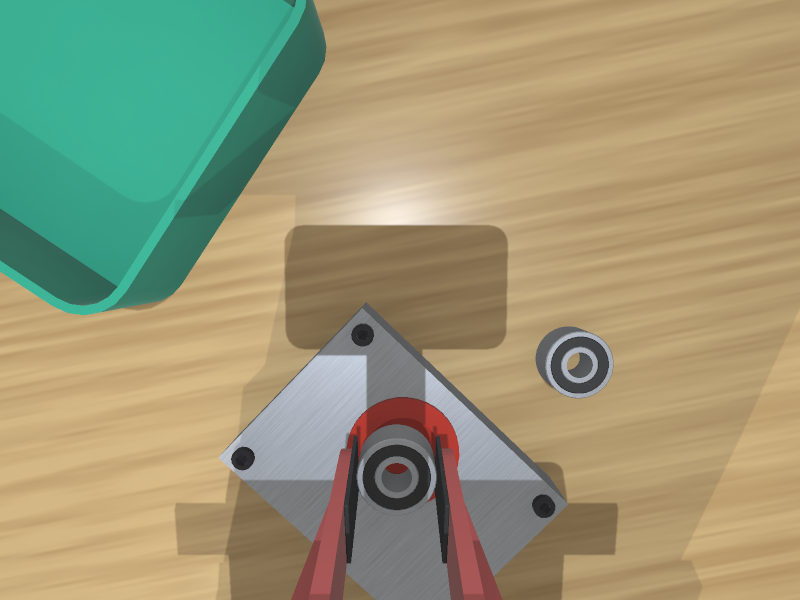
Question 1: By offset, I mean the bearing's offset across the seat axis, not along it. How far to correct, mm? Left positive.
-1.8 mm
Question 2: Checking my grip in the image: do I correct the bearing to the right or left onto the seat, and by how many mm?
Right, 1.8 mm
